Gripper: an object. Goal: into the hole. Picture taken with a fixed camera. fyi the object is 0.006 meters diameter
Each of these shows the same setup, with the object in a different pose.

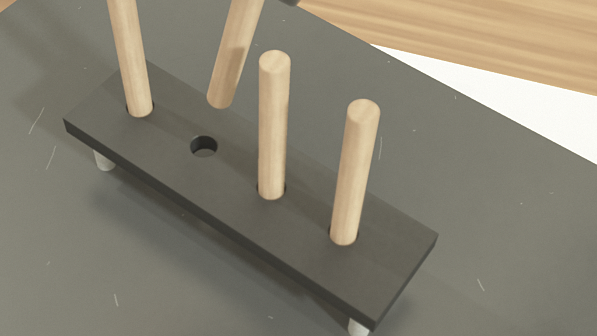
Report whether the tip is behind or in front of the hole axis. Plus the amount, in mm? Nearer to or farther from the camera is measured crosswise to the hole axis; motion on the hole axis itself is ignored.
Behind, 3.7 mm
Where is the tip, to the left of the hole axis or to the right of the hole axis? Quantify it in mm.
Right, 4.6 mm
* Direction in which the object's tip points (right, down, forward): [-0.23, 0.45, 0.86]

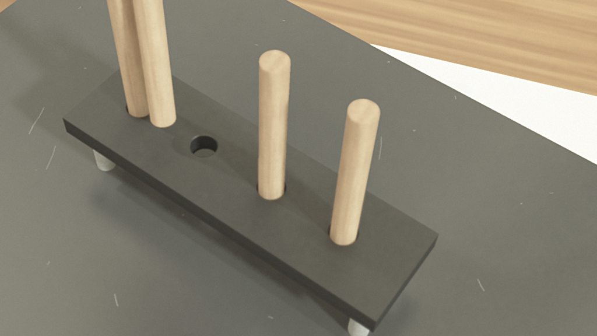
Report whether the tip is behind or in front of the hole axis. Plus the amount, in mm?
Behind, 4.8 mm
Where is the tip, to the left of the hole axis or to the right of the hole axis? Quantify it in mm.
Left, 8.8 mm
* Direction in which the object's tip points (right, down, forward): [-0.03, 0.67, 0.75]

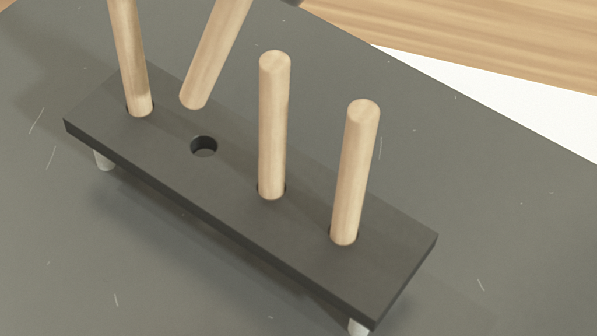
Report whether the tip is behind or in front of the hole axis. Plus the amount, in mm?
In front, 3.3 mm
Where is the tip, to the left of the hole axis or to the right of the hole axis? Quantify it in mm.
Left, 1.4 mm
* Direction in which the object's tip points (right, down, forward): [-0.32, 0.41, 0.85]

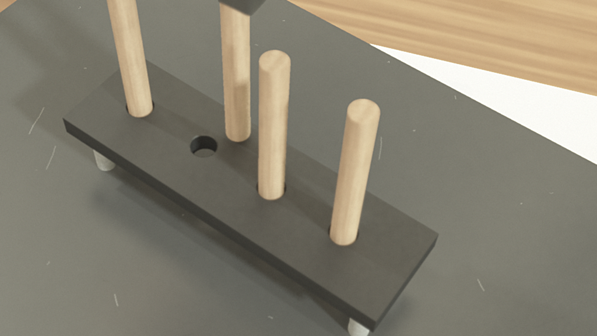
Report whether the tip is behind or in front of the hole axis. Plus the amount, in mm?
Behind, 3.5 mm
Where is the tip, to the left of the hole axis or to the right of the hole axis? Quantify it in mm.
Right, 8.6 mm
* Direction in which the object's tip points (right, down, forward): [-0.04, 0.58, 0.81]

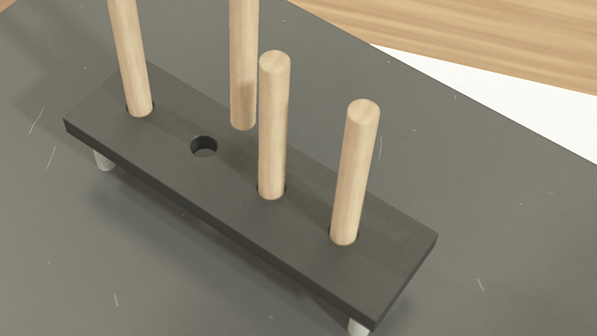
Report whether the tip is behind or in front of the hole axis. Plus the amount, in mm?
Behind, 3.0 mm
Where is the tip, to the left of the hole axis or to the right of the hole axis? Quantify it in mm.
Right, 9.8 mm
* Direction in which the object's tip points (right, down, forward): [-0.06, 0.57, 0.82]

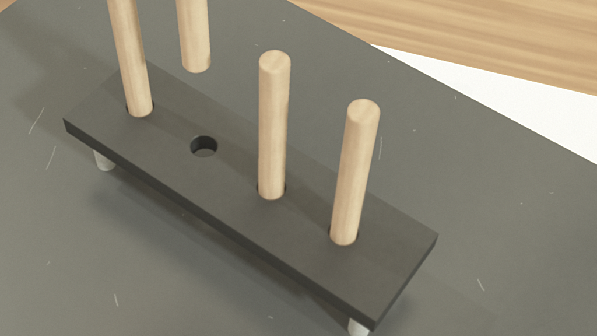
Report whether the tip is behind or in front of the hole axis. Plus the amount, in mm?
0.0 mm
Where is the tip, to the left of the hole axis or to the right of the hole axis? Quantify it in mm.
0.0 mm
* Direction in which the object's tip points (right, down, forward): [-0.04, 0.58, 0.81]

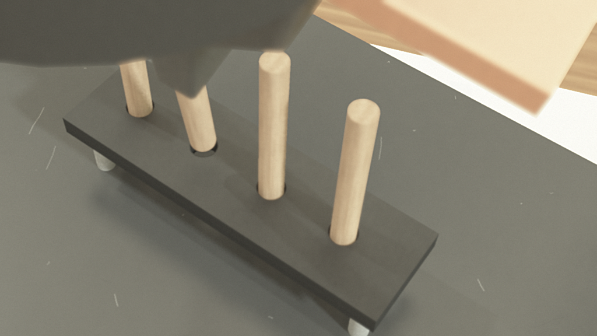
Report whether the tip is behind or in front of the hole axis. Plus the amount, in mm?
In front, 5.6 mm
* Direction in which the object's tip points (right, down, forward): [-0.02, 0.33, 0.94]
